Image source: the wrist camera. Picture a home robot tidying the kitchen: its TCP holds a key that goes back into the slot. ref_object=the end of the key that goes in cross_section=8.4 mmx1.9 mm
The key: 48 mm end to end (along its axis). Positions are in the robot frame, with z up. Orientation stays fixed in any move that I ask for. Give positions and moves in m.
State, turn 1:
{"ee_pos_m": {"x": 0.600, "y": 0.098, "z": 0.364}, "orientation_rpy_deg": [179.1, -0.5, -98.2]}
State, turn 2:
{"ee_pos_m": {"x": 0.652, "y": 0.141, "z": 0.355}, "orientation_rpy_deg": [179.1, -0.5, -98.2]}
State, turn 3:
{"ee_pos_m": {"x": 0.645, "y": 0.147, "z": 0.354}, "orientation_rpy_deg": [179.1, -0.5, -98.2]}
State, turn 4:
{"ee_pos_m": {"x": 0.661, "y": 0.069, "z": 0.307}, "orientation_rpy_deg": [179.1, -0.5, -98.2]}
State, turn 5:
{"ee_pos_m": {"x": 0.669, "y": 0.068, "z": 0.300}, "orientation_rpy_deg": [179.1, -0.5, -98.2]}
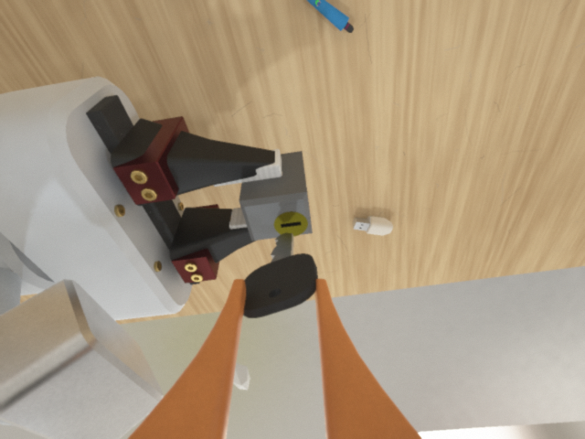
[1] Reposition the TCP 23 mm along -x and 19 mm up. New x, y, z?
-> {"x": 0.646, "y": 0.068, "z": 0.319}
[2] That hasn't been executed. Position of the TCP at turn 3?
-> {"x": 0.645, "y": 0.147, "z": 0.354}
